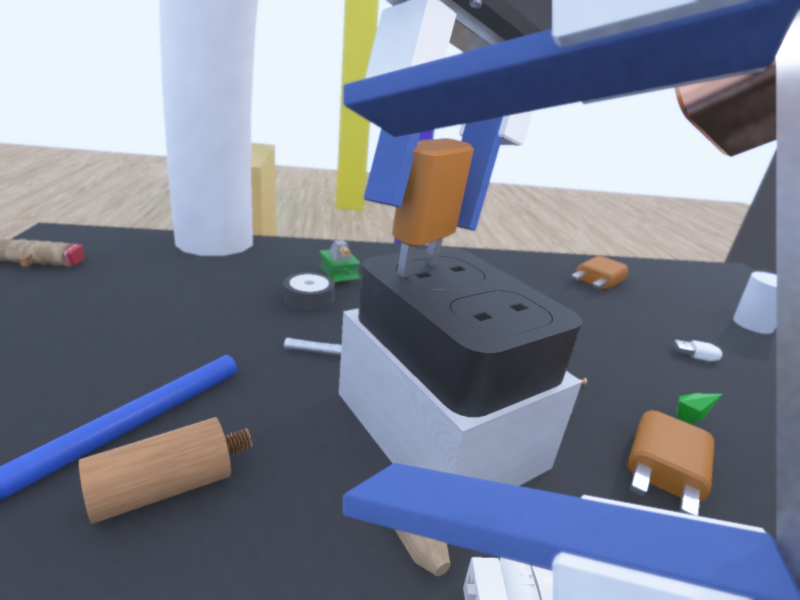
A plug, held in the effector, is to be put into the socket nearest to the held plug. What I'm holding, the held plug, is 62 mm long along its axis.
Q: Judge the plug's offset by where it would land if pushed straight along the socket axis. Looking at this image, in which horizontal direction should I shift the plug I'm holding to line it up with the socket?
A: To the right.
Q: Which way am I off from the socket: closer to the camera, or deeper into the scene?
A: Closer to the camera.
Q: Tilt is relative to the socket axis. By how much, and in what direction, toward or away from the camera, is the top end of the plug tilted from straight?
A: 3° toward the camera
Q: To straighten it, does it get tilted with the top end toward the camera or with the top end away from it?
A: Top away
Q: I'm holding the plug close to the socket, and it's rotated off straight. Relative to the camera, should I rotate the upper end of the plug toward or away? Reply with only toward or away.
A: away
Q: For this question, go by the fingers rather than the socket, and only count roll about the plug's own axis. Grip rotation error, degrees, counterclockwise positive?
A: +18°
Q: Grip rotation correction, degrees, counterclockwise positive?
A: -18°
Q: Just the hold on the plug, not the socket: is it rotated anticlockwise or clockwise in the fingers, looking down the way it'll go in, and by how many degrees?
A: Anticlockwise, 18°
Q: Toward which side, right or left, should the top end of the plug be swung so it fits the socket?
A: left
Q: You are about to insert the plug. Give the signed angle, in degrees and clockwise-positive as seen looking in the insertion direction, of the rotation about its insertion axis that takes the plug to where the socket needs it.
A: +16°
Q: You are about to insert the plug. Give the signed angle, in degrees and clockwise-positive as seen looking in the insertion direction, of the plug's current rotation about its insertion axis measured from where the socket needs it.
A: -16°
